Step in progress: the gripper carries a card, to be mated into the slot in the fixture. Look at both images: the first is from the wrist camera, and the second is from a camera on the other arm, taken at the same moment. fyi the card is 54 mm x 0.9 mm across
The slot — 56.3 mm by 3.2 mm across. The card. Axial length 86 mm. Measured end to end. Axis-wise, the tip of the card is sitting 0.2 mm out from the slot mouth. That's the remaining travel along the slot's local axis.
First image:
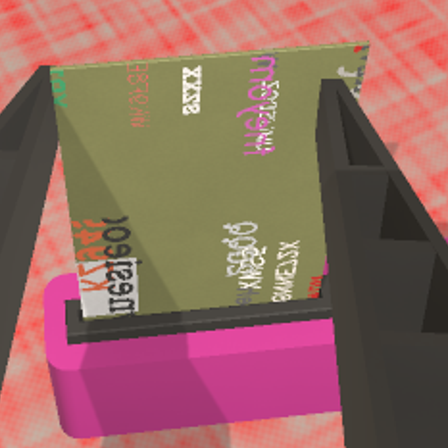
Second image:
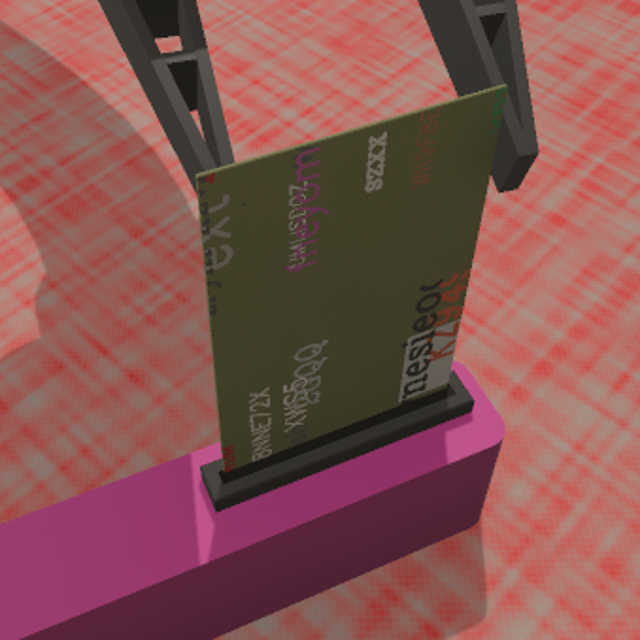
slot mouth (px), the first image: [200, 303]
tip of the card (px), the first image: [201, 307]
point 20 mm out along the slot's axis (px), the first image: [202, 257]
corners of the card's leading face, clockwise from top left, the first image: [89, 316], [311, 295], [311, 298], [89, 320]
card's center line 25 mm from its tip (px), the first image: [203, 249]
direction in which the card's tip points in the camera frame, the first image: [0.00, 0.66, 0.75]
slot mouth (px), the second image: [340, 431]
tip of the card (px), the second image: [338, 427]
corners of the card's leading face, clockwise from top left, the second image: [229, 467], [439, 386], [441, 389], [230, 471]
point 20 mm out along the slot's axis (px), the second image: [344, 378]
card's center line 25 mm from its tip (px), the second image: [343, 359]
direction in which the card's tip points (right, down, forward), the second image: [0.01, 0.71, 0.70]
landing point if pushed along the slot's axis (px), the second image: [338, 427]
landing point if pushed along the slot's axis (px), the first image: [201, 307]
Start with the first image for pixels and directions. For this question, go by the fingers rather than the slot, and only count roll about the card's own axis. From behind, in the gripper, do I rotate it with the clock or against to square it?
with
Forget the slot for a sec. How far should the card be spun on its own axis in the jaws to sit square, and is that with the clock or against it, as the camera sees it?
9 degrees with the clock
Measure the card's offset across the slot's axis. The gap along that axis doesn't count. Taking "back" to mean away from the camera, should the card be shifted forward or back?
back
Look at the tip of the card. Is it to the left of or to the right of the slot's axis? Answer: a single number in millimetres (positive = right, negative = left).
0
